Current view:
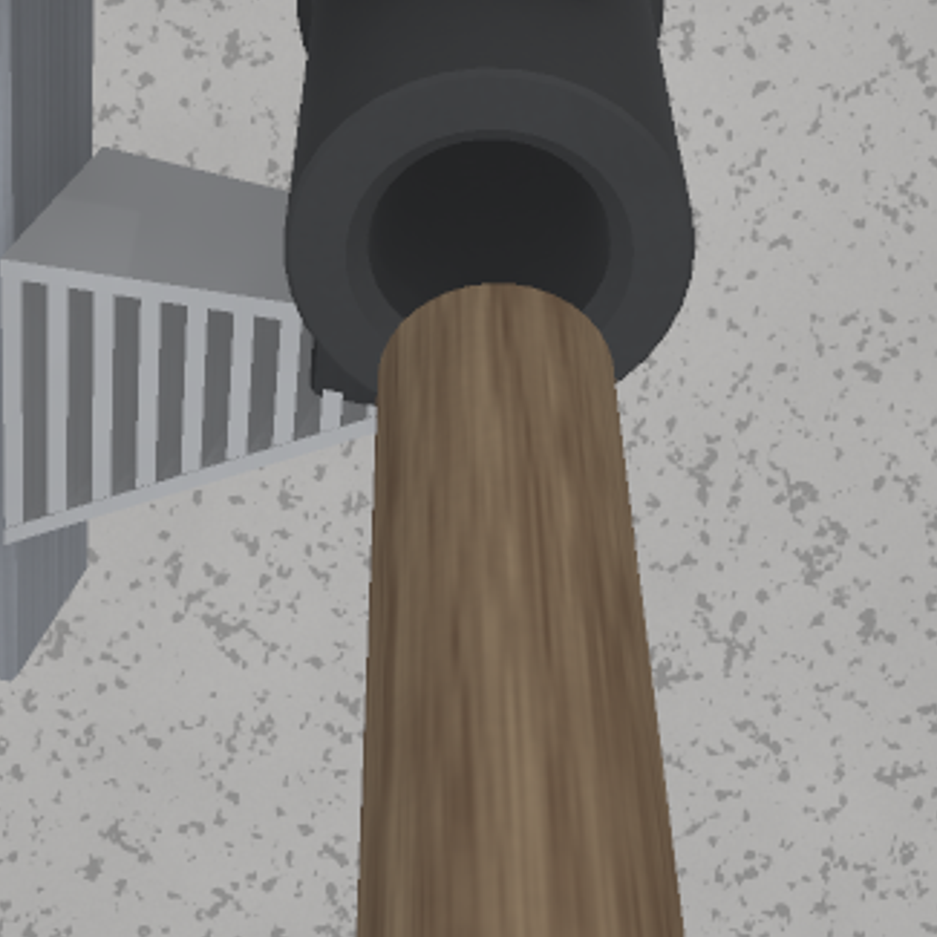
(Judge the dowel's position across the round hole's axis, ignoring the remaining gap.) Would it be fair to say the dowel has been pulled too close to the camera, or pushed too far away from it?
pulled
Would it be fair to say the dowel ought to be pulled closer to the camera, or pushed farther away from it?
pushed
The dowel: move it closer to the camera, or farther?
Farther
